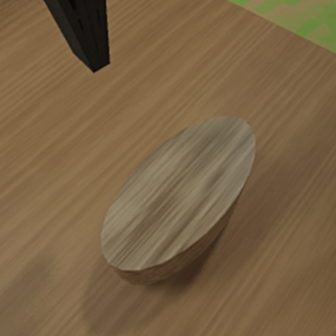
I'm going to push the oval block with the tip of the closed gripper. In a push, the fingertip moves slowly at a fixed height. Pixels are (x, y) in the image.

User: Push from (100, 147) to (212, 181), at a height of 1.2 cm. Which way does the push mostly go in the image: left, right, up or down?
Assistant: right

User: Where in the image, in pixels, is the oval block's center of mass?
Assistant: (183, 199)

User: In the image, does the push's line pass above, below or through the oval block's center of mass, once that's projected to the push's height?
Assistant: Above it

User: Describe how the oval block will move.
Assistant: It slides, and turns clockwise by about 35° (seen from above).
